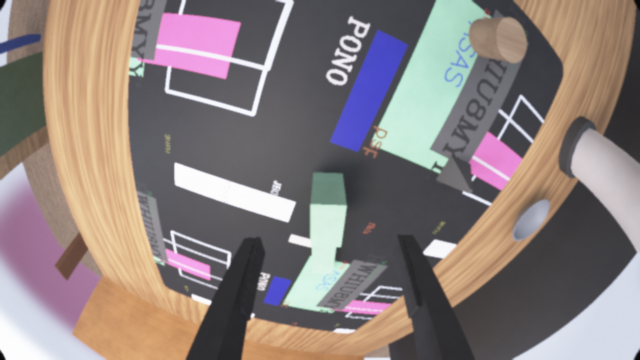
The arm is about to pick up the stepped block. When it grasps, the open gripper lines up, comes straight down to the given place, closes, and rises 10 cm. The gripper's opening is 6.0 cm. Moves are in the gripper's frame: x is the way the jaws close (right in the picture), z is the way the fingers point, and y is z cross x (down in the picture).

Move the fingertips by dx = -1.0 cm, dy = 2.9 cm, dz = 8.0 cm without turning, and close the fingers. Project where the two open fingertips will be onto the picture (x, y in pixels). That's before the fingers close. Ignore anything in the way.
(278, 193) and (352, 192)

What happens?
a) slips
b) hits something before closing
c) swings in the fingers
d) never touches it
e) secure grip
e

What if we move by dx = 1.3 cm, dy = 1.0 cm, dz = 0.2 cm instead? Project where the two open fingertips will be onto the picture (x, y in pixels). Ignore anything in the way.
(294, 256) and (414, 251)

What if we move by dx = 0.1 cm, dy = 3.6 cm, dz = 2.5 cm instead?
(283, 252) and (376, 250)
